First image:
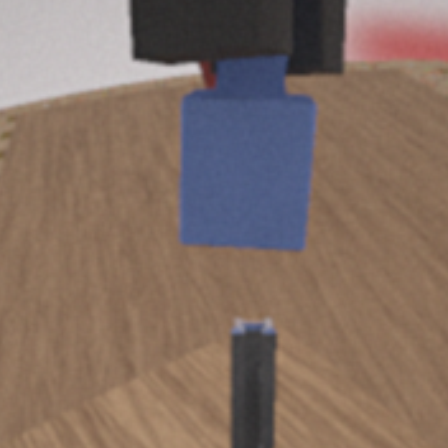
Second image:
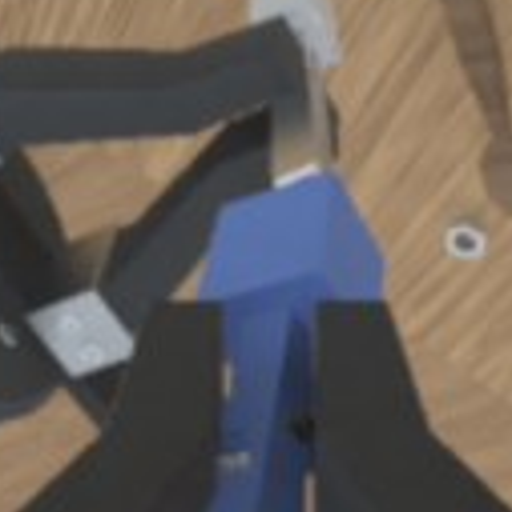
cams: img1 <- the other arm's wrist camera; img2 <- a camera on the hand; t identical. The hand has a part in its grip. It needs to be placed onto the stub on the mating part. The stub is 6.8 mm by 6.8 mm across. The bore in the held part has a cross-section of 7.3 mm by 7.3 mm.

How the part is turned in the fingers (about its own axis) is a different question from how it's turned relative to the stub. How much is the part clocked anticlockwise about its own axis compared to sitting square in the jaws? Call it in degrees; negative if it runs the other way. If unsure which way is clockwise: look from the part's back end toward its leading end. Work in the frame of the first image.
28

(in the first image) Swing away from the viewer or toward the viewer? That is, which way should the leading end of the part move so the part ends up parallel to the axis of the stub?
toward

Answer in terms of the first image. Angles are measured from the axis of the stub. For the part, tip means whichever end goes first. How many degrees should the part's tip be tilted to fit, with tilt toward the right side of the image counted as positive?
3°

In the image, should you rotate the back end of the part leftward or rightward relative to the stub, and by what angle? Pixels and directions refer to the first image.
Leftward, 3°

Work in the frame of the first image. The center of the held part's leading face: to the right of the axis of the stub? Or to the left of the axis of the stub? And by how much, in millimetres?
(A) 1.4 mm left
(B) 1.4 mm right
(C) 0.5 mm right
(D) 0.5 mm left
A
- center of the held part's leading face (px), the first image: (244, 230)
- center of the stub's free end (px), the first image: (253, 322)
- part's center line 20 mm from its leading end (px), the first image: (251, 91)
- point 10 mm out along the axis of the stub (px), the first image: (254, 255)
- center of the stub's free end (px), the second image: (305, 193)
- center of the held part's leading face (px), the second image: (303, 235)
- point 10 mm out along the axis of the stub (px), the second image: (307, 229)
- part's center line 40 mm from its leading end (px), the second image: (259, 481)
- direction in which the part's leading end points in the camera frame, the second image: [0.14, -0.59, 0.80]
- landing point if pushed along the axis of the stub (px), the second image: (300, 185)
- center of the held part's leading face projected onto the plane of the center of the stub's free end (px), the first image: (243, 322)

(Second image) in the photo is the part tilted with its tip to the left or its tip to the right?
right

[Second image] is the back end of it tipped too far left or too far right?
left

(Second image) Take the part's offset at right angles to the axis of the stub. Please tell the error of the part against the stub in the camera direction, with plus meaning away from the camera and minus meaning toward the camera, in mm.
-1.3 mm

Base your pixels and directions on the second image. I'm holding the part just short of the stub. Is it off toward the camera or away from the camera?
It's off toward the camera.
